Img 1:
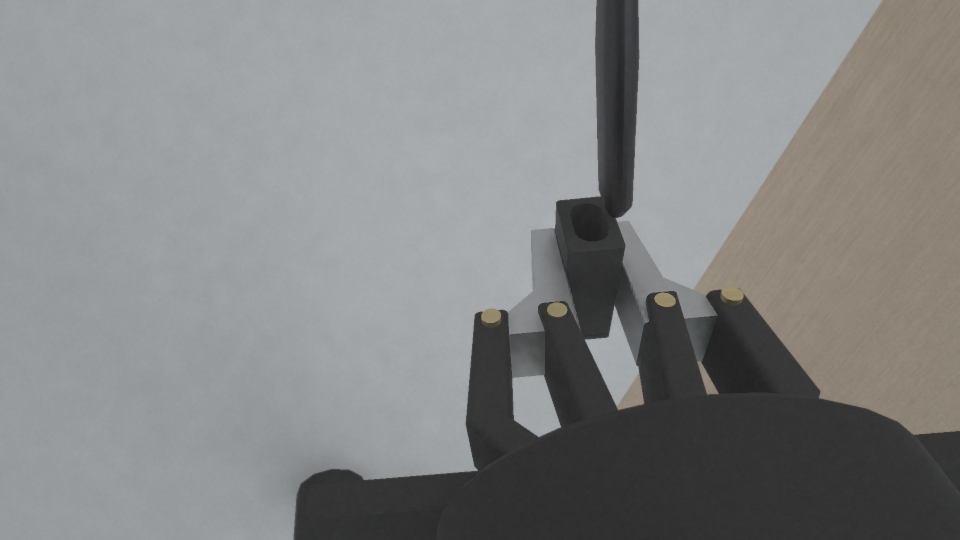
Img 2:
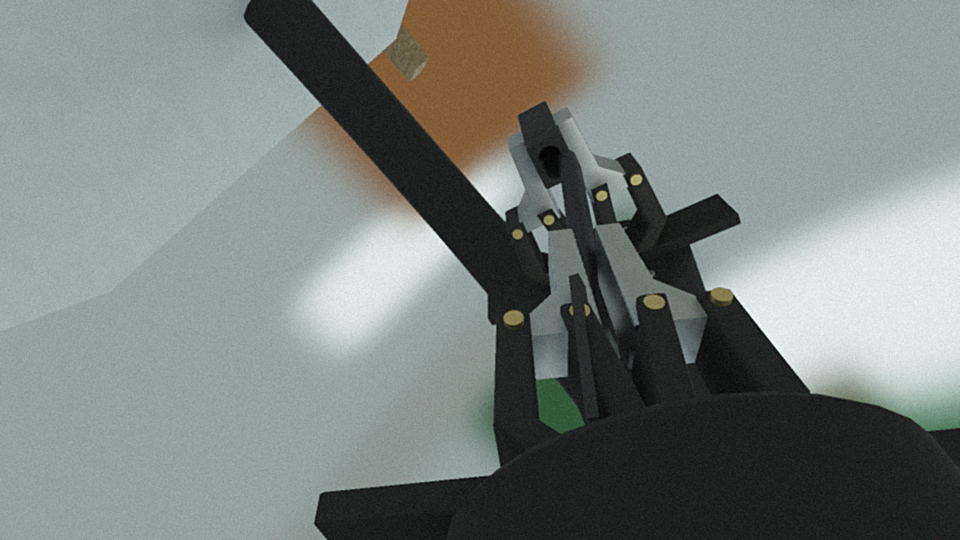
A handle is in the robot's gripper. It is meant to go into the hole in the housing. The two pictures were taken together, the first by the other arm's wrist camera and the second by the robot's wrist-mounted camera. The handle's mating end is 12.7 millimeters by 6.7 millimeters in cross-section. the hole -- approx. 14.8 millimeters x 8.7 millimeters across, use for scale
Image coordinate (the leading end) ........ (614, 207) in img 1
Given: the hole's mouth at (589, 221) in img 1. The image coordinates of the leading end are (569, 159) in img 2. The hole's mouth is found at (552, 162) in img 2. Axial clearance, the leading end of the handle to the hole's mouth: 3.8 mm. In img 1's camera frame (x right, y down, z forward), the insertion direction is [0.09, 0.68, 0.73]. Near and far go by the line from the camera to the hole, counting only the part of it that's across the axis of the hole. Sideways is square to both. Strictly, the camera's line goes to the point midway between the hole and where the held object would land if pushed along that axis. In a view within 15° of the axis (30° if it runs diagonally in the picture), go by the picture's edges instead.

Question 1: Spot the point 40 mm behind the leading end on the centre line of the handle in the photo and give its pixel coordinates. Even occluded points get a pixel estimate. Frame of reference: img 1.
(616, 51)

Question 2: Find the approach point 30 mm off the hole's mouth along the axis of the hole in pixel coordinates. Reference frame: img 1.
(600, 114)

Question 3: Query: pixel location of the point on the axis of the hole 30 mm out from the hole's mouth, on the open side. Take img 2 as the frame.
(566, 199)

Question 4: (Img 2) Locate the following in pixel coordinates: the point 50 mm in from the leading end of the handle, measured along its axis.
(582, 239)

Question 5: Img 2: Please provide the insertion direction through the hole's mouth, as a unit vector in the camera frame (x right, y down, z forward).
[-0.03, -0.60, 0.80]

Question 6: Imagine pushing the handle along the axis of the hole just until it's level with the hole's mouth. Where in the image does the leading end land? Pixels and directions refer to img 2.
(567, 155)

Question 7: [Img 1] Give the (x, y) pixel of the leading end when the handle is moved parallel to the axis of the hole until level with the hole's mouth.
(613, 218)

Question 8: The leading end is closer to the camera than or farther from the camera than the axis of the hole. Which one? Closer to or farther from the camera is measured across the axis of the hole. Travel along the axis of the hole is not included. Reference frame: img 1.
Farther

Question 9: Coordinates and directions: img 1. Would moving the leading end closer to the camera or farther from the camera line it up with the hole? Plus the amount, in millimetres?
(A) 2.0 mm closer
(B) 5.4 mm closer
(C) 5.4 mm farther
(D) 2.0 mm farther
A

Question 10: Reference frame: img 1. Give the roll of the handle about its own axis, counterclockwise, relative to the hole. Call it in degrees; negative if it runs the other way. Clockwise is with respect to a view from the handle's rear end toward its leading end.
0.3

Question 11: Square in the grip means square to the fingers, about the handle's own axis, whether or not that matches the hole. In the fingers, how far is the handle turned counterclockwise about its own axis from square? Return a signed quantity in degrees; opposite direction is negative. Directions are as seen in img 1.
21.9

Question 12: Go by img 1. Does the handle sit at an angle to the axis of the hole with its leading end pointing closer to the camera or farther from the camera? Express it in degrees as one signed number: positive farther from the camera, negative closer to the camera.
3.7

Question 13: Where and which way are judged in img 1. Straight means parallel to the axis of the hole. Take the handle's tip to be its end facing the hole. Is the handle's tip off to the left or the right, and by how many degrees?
The right, 5.8°

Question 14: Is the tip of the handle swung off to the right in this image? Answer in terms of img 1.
Yes.
